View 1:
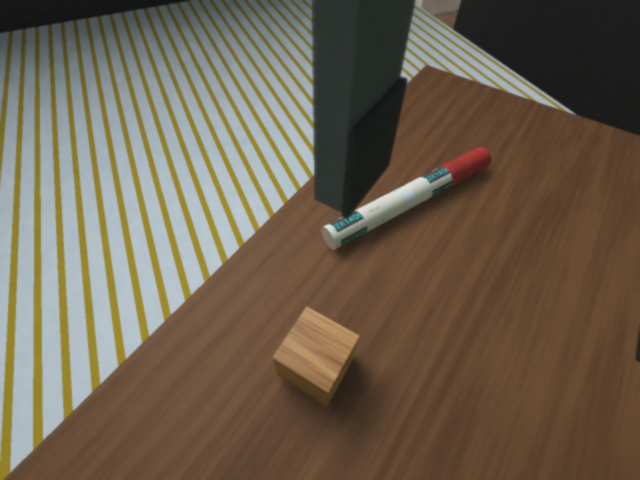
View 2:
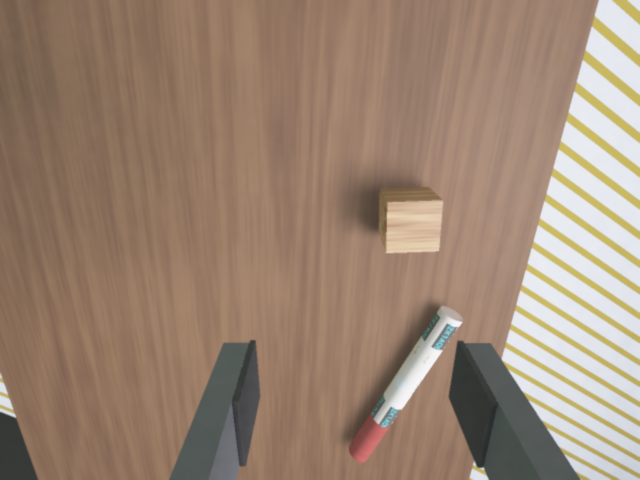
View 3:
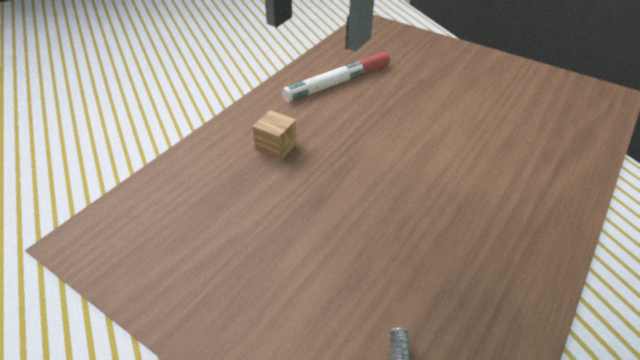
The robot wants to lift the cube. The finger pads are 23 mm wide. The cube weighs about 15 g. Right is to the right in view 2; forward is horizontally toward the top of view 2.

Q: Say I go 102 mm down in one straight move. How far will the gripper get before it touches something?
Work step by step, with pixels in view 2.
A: Path of the gripper's tip: (355, 368) to (341, 245)
Height above the table: 123 mm to 20 mm
After 95 mm, a finger hits the cube at (401, 232).
Answer: About 95 mm
